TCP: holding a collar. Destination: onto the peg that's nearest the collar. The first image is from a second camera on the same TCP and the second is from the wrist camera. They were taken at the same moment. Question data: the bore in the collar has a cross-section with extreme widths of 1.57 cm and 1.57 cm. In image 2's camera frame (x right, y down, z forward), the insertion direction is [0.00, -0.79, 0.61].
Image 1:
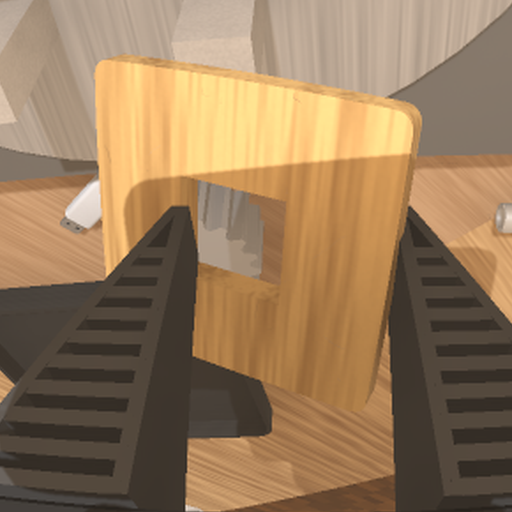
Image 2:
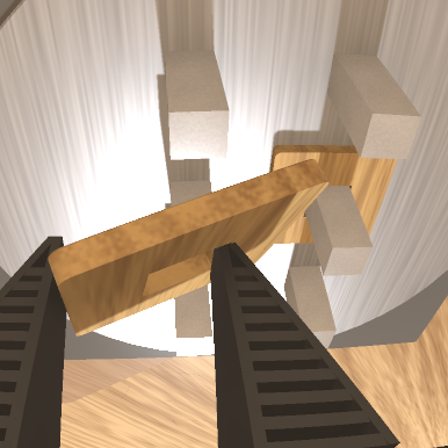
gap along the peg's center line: 37 mm
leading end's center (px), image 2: (174, 249)
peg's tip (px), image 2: (198, 135)
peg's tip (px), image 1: (216, 71)
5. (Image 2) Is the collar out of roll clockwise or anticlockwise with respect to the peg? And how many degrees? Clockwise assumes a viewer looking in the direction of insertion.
clockwise, 4°
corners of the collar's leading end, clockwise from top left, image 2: (45, 252), (319, 155), (245, 248), (69, 318)
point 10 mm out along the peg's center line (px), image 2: (202, 161)
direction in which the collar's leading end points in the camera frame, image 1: [0.39, -0.44, 0.81]
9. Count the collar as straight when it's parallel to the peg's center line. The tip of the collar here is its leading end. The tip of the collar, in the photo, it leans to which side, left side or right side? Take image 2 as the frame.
left
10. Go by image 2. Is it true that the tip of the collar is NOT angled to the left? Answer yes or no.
no
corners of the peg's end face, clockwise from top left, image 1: (171, 42), (250, 36), (259, 99), (185, 104)
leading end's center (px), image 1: (245, 227)
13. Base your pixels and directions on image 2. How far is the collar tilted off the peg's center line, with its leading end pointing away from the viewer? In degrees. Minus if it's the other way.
-26
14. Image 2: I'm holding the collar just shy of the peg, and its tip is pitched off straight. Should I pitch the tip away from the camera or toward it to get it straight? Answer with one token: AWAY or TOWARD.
AWAY
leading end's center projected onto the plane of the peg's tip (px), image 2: (168, 133)
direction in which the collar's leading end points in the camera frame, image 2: [-0.39, -0.89, 0.22]
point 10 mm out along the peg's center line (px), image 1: (210, 105)
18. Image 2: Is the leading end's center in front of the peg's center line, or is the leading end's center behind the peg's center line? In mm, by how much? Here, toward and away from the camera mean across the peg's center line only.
in front, 2 mm
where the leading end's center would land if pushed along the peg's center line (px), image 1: (257, 73)
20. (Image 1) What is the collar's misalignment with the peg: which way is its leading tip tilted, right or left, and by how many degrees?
Right, 27 degrees
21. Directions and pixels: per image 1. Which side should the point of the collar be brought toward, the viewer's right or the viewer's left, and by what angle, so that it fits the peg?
The viewer's left, 27°
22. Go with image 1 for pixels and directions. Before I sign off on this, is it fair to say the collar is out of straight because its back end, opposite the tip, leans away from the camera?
No
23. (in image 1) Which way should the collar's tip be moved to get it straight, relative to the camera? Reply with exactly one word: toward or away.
toward
